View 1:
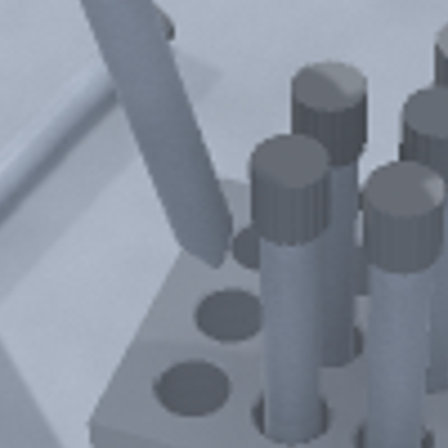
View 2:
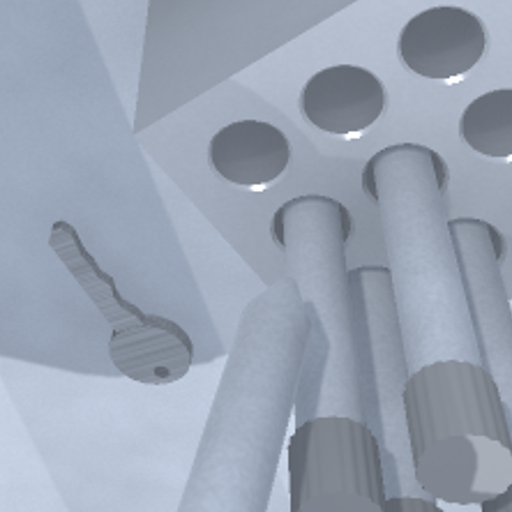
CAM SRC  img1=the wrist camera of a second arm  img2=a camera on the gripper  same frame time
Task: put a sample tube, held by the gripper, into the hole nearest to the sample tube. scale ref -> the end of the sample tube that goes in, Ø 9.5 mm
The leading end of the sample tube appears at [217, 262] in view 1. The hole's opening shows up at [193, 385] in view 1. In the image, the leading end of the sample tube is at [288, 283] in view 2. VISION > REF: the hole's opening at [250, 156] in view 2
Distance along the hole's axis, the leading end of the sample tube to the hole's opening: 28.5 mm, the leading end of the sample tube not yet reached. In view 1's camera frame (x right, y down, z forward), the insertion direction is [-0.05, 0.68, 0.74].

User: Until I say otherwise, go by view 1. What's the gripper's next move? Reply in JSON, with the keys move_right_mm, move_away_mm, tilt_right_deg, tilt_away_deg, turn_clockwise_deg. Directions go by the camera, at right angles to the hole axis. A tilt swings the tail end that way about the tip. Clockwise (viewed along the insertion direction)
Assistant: {"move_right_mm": -5.0, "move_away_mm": -1.3, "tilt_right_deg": 12, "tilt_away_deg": 6, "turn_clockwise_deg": 0}
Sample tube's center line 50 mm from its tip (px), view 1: [135, 51]
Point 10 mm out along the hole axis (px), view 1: [191, 346]
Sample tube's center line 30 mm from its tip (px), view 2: [242, 441]
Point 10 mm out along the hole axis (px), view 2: [250, 194]
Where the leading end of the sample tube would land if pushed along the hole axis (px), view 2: [280, 163]
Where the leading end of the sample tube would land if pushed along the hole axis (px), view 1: [222, 378]
